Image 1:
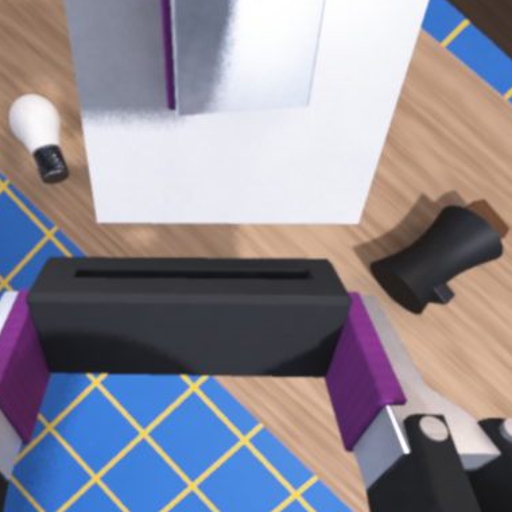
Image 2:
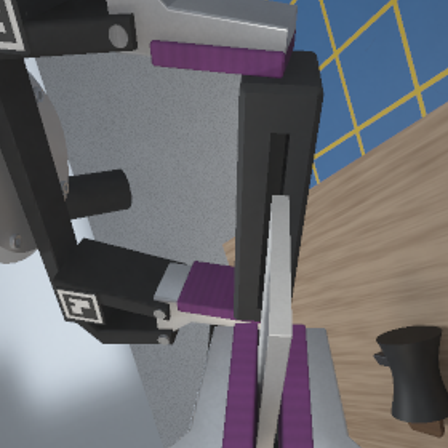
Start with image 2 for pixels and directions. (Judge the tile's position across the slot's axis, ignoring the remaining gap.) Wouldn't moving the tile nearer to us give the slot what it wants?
Yes
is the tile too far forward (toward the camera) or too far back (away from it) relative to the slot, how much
too far back, 8 mm
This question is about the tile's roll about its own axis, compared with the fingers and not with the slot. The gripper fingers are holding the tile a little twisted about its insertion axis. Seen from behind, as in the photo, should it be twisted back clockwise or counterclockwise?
Counterclockwise
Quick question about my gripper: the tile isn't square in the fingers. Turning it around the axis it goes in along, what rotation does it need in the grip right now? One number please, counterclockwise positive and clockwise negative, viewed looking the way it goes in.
4°
